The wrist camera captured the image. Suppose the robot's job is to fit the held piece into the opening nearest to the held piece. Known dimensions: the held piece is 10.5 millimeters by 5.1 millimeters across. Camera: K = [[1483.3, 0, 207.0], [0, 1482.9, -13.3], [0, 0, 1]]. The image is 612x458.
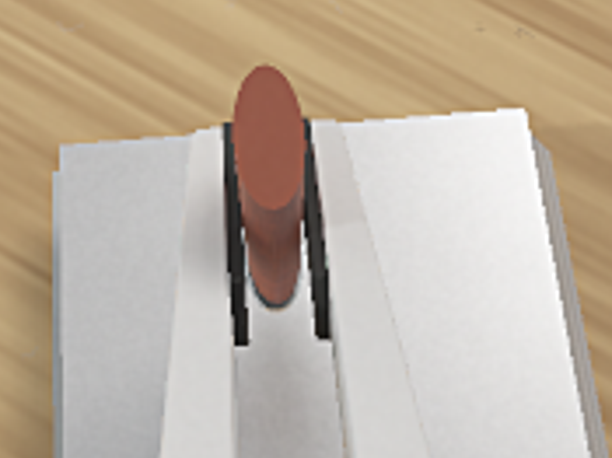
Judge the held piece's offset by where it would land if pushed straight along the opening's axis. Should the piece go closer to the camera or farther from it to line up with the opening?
Farther
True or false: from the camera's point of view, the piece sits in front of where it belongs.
True
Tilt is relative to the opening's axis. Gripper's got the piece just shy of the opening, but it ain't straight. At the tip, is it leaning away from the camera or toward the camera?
Away
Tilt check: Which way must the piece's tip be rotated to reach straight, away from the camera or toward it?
The tip must be rotated 8° toward the camera.
